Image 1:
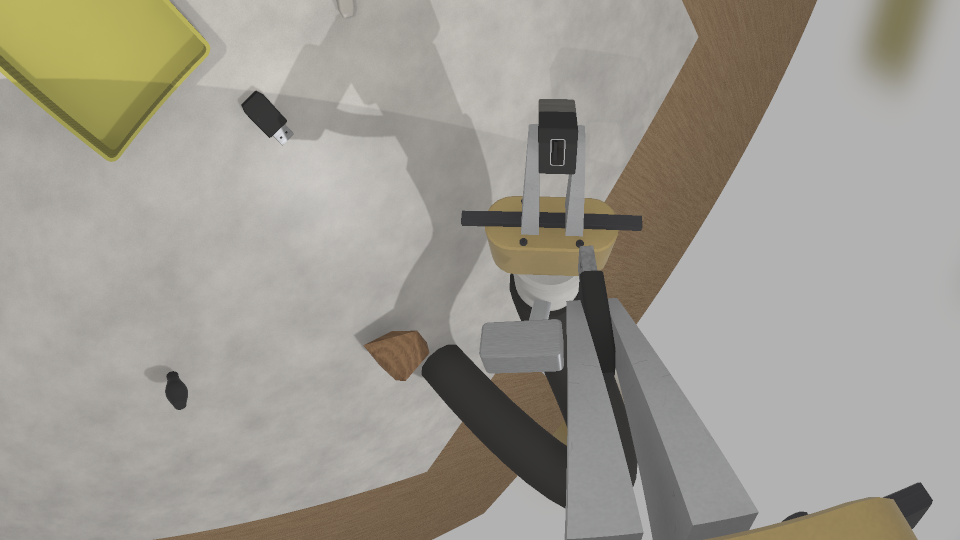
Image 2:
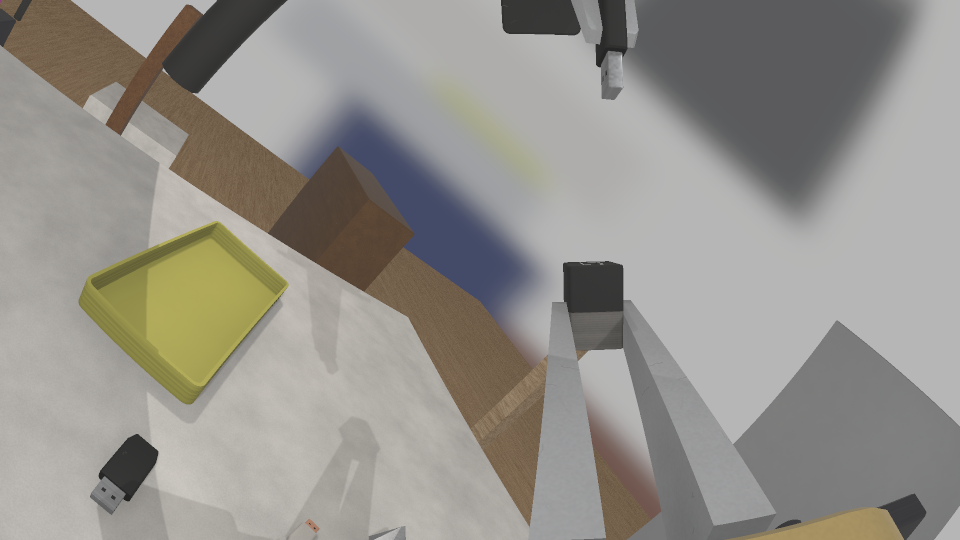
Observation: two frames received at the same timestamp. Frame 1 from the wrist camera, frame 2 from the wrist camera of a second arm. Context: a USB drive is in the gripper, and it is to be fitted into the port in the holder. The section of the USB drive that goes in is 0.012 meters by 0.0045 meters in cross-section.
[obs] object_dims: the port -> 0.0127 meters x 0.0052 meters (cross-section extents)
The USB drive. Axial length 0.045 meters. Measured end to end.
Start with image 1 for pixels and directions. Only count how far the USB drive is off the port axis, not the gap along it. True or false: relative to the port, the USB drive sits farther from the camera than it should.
True

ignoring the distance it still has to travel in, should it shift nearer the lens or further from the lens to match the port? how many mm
nearer the lens, 4.8 mm

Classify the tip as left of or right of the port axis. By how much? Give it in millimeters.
Right, 8.3 mm

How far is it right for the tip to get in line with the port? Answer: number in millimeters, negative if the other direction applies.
-8.3

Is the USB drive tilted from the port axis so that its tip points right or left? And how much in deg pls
Left, 5°

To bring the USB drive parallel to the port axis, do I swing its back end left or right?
Left

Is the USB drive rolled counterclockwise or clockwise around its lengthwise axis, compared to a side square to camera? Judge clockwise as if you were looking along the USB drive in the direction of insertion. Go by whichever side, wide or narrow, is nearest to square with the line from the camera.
Clockwise
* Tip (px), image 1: (585, 257)
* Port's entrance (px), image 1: (557, 152)
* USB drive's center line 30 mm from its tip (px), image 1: (596, 337)
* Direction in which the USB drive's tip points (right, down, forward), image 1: [0.03, -0.79, 0.62]
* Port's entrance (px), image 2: (591, 263)
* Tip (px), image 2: (611, 93)
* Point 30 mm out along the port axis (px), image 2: (587, 165)
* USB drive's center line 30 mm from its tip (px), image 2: (609, 9)
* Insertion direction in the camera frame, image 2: [0.03, 1.00, 0.06]
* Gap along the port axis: 51.6 mm
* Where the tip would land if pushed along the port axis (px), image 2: (621, 263)
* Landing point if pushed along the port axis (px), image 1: (578, 161)
